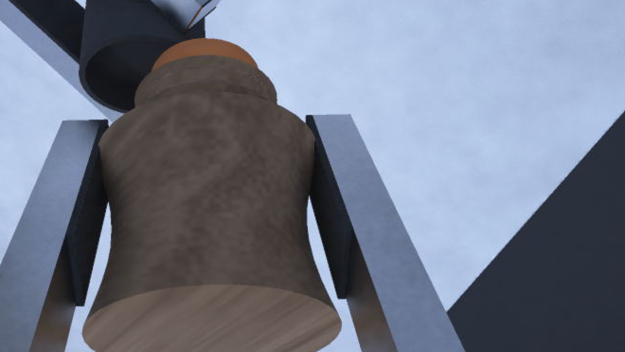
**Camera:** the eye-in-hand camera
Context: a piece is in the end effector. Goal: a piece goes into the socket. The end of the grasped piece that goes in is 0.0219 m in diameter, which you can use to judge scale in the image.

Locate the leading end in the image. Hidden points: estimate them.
(205, 74)
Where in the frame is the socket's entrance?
(143, 78)
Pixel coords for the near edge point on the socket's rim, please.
(140, 39)
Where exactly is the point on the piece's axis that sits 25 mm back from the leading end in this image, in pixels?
(208, 179)
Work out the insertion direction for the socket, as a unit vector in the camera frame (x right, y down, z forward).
[-0.03, -0.85, 0.53]
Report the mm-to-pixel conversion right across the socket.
4.9
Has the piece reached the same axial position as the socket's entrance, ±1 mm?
yes
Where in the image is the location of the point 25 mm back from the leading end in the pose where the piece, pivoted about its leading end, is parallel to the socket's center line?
(207, 181)
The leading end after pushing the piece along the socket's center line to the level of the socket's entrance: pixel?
(205, 70)
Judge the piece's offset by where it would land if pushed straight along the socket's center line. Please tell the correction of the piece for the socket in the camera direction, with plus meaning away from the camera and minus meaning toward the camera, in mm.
+3 mm
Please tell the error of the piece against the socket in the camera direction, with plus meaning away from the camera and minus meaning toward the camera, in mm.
-3 mm
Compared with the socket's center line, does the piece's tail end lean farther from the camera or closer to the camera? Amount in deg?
1° closer
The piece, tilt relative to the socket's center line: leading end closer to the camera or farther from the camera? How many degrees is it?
1° farther
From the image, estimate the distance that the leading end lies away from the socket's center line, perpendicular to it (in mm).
13
